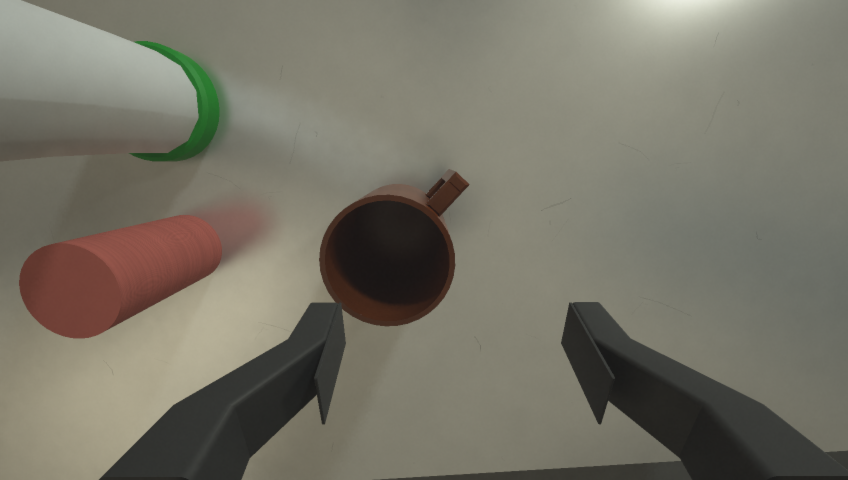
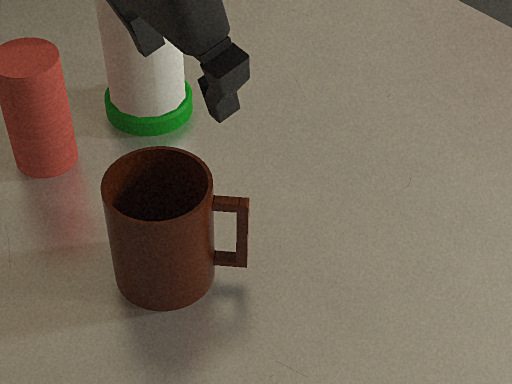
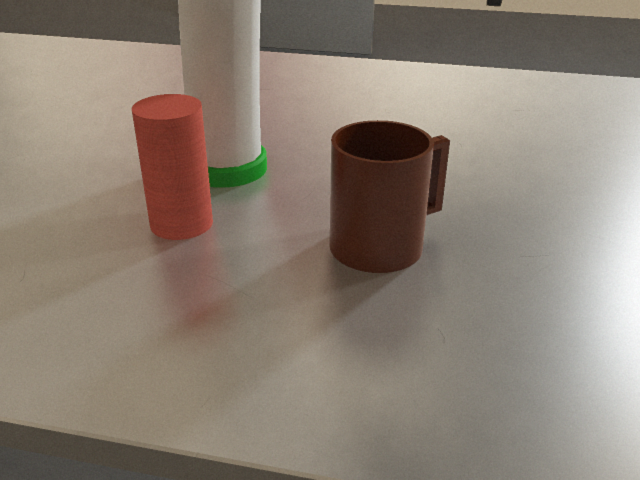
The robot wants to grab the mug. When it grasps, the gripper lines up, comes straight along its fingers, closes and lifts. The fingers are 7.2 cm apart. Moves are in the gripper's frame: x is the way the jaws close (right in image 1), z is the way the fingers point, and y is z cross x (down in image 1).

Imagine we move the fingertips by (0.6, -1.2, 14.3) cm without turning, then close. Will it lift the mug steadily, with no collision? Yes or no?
No

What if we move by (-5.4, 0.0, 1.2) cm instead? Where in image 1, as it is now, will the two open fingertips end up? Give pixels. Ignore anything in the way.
(198, 301) and (402, 300)

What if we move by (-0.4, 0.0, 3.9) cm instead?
(350, 262) and (523, 262)

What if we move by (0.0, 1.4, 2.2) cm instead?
(357, 314) and (540, 314)

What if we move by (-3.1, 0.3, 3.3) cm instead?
(283, 278) and (461, 277)
